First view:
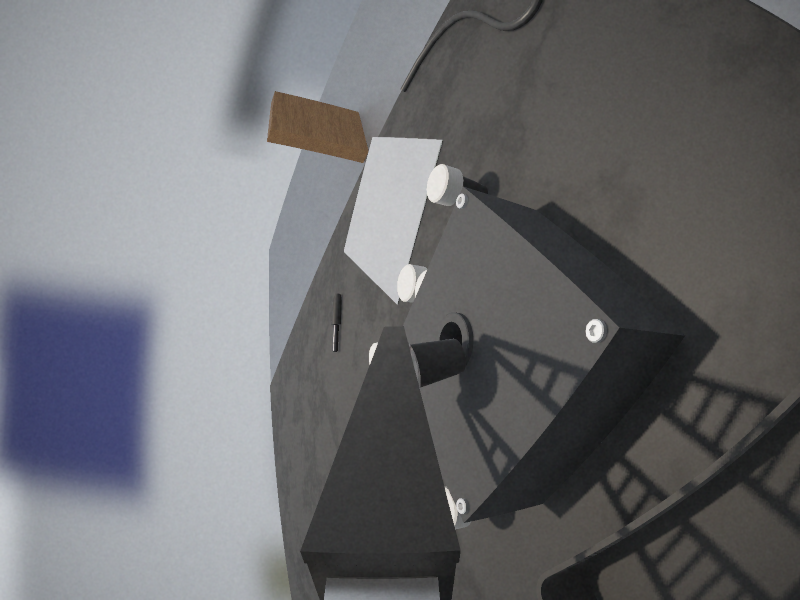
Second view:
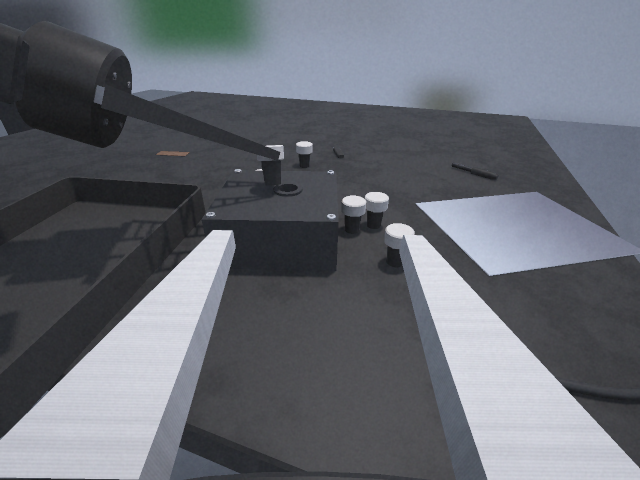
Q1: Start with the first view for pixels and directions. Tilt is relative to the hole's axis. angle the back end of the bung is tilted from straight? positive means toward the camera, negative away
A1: -7°
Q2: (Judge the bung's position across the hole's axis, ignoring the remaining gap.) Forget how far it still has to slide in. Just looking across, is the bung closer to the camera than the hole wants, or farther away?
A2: closer
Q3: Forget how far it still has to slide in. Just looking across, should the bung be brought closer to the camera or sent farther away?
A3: farther away
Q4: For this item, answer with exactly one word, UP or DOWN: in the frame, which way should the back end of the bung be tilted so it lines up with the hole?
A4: UP
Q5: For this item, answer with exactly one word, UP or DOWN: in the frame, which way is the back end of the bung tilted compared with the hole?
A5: DOWN
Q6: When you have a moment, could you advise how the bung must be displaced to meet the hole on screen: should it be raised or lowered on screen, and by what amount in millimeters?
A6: Raised, 5 mm
